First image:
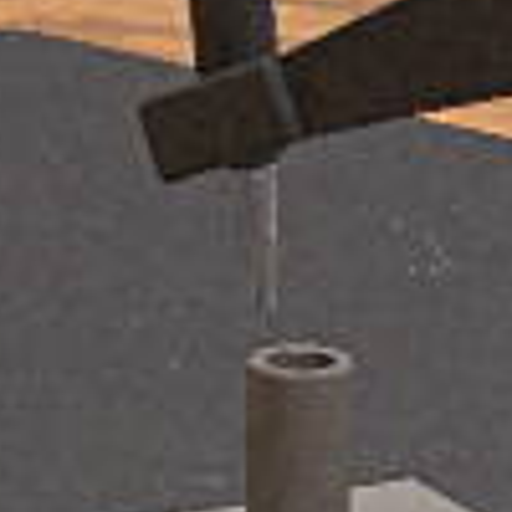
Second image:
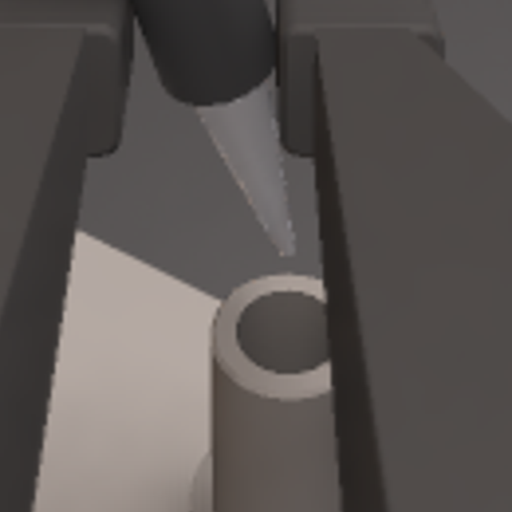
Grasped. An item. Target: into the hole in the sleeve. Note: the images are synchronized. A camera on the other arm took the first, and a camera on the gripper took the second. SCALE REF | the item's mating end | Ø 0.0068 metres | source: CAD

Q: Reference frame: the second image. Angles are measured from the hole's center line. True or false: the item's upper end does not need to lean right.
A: false
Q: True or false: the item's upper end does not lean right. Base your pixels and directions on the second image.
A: true
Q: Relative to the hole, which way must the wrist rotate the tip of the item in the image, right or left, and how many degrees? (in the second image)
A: Left, 14 degrees
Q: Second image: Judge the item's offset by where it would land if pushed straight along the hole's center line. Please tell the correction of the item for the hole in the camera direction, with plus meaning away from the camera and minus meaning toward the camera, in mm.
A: -4.7 mm
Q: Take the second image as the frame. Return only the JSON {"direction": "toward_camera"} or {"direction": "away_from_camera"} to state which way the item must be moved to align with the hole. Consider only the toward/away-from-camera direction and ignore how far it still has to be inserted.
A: {"direction": "toward_camera"}
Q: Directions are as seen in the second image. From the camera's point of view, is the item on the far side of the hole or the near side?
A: The far side
